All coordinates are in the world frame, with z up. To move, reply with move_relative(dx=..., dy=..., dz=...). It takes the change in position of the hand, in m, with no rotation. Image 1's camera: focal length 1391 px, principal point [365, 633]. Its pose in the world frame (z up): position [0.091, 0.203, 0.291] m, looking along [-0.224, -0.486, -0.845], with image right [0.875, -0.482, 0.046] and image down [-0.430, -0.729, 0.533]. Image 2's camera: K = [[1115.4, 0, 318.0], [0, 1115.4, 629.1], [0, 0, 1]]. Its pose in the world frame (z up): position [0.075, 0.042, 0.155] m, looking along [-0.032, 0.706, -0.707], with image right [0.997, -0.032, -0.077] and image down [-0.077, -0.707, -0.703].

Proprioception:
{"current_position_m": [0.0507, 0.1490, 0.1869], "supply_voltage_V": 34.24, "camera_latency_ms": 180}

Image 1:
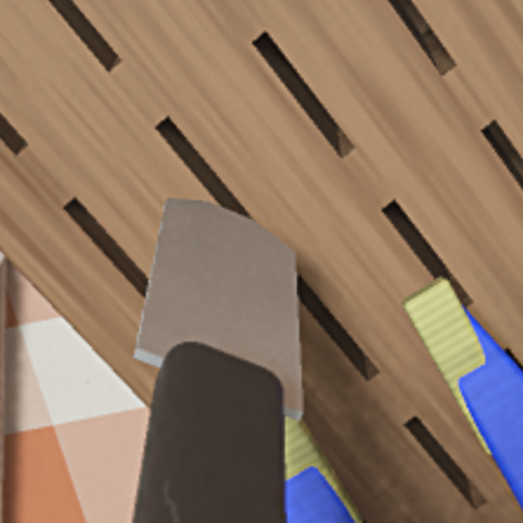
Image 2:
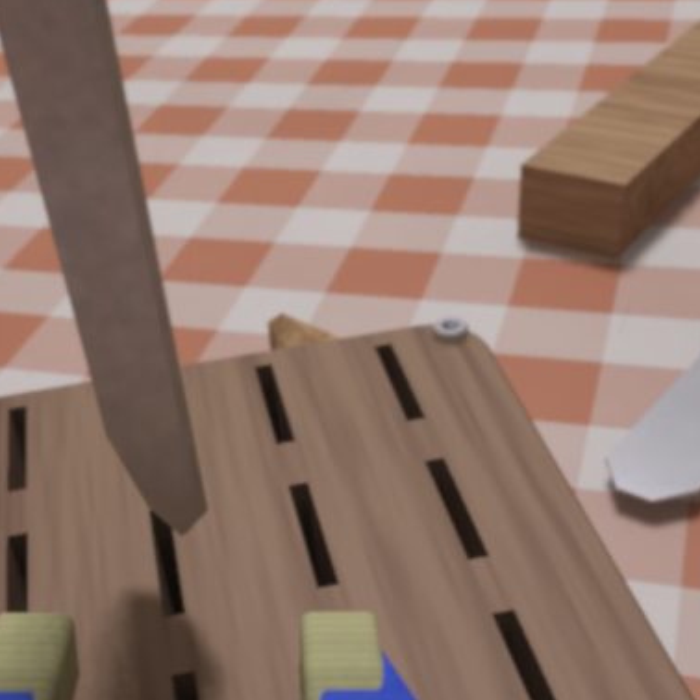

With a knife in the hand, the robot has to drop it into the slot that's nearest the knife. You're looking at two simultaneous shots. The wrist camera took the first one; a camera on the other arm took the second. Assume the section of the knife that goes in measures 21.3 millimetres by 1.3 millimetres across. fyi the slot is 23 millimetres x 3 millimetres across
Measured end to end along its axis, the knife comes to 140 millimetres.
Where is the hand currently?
[0.0507, 0.1490, 0.1869]
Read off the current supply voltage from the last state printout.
34.24 V
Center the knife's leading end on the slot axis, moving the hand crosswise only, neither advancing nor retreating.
move_relative(dx=-0.0022, dy=0.0046, dz=0.0000)
